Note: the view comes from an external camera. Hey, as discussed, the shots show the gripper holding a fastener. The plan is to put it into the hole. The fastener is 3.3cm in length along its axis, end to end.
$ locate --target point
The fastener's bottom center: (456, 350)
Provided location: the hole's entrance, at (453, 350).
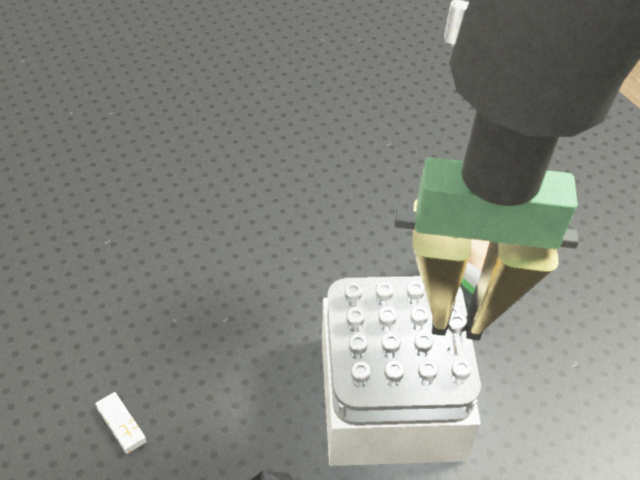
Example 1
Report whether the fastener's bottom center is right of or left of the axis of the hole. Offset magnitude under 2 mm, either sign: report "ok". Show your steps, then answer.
Bottom at (456, 350), hole at (453, 350)
Gap along the axis ≈ 0.6 mm
Pushed straight in, it lands at (456, 351)
Its miss has a component of 2.4 px right
Scale that way ≈ 1.57 px/mm
Offset = 2.4 / 1.57 = 1.5 mm
So: ok
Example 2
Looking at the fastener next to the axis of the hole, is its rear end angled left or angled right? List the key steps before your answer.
Bottom at (456, 350)
30 mm back along its center line: (457, 323)
If it were straight, that would be at (463, 323)
The difference has a component of 6.3 px left
At about 1.64 px/mm, that's 6.3 / 1.64 = 3.8 mm
Its rear end leans asin(3.8 / 30) = 7° that way, so its bottom points right
So: left
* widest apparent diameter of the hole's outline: 13 px
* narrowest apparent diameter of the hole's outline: 10 px
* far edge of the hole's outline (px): (455, 345)
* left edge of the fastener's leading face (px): (450, 349)
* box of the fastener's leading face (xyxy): [450, 345, 462, 355]
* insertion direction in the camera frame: [-0.02, 0.66, 0.75]
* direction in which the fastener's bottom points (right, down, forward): [0.11, 0.67, 0.74]
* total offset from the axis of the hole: 1.6 mm
